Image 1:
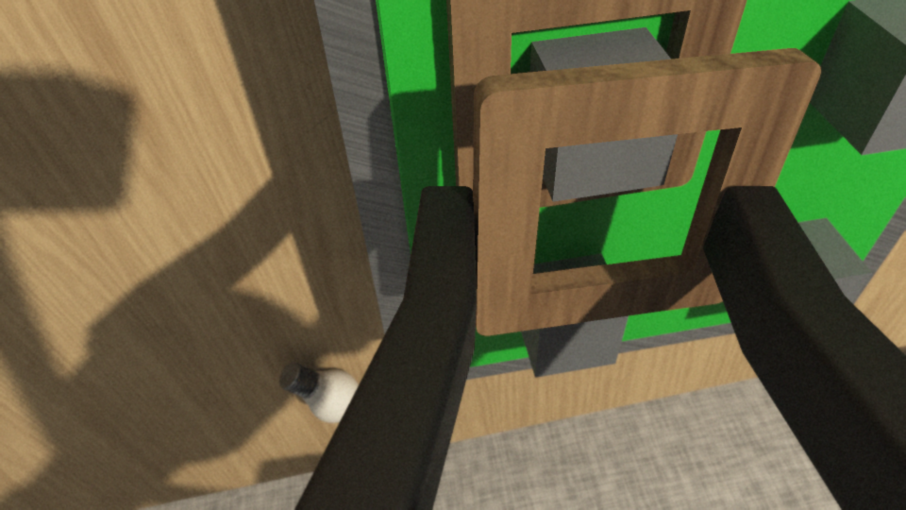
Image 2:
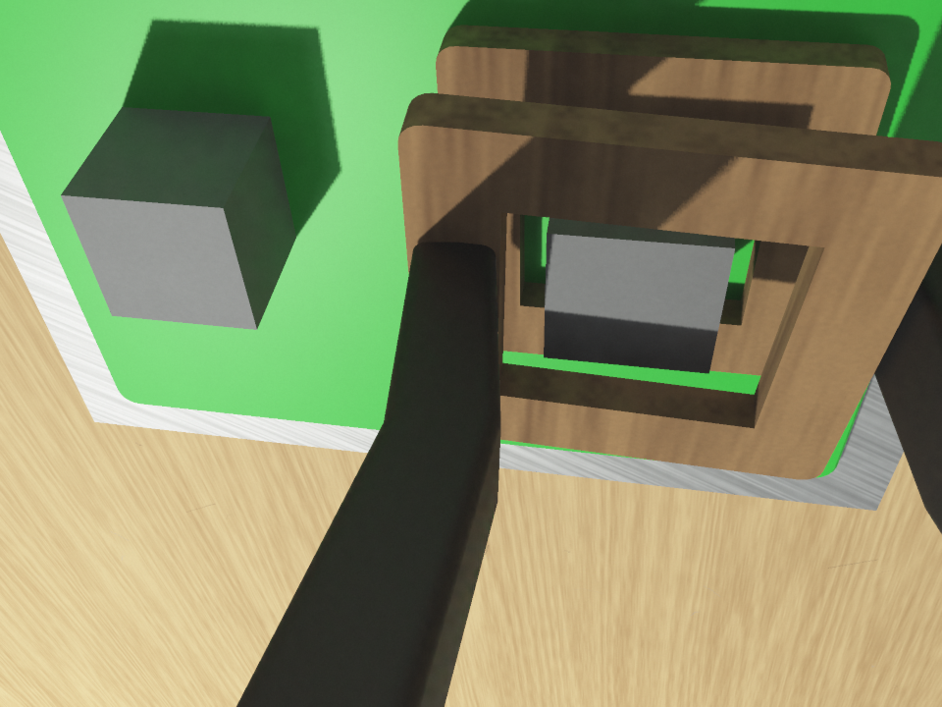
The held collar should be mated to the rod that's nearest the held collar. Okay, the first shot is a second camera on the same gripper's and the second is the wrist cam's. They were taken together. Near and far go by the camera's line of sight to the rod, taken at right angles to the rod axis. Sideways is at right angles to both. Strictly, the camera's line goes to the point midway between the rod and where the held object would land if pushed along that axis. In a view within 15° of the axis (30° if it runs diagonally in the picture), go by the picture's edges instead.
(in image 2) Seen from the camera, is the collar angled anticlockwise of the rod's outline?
No
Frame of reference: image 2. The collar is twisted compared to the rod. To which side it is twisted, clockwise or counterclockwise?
Clockwise
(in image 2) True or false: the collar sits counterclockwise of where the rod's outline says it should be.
False.
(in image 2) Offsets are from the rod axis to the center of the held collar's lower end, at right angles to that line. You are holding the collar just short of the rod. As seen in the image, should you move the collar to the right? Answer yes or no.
No
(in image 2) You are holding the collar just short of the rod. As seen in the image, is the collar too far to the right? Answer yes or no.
Yes
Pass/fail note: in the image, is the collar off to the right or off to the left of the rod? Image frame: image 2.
Off to the right
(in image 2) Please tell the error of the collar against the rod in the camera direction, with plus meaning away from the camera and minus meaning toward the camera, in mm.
-7.6 mm
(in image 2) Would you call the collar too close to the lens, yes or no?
Yes
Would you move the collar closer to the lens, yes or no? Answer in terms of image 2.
No
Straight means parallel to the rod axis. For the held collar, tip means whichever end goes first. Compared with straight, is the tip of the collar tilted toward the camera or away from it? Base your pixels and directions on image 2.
The tip is tilted 5° toward the camera.
